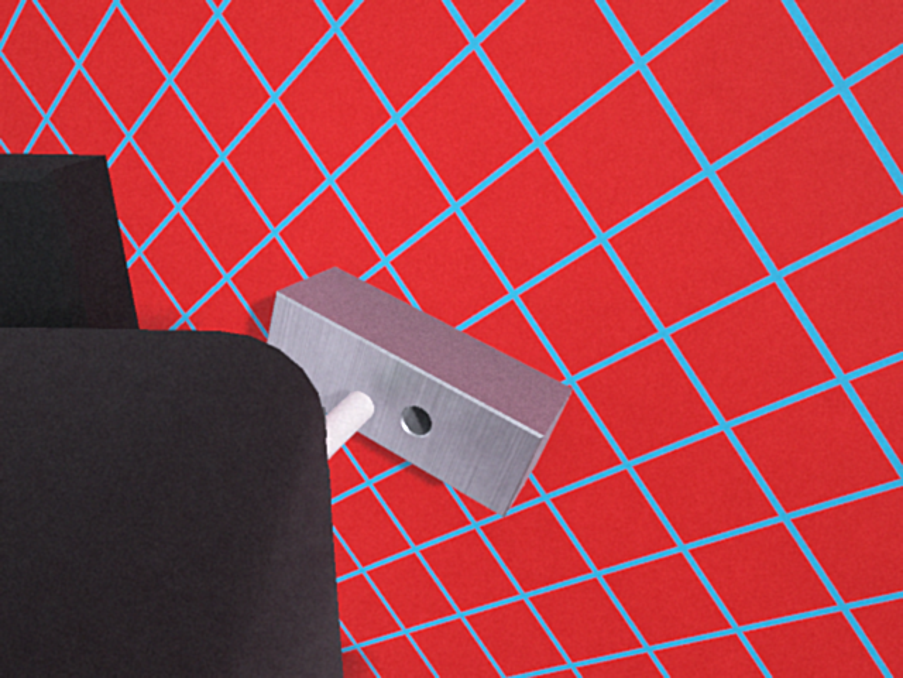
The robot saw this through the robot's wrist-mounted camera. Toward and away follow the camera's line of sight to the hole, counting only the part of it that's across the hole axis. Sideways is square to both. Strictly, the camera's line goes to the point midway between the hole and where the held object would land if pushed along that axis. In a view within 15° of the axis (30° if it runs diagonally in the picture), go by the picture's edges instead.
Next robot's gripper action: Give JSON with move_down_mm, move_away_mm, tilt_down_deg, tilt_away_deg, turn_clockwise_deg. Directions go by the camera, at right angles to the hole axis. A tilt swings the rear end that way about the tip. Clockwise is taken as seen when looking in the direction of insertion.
{"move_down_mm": 10.1, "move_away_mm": -3.7, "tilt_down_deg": -4, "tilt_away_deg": -3, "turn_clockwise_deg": 0}
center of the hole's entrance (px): (416,421)
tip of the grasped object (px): (360,404)
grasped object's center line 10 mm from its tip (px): (333,431)
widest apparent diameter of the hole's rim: 32 px
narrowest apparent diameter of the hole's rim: 25 px
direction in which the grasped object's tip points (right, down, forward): [0.41, -0.42, 0.81]
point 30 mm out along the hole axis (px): (333,502)
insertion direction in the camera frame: [0.42, -0.33, 0.85]
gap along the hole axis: 5.4 mm
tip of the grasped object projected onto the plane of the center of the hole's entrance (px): (374,393)
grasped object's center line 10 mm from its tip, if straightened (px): (332,427)
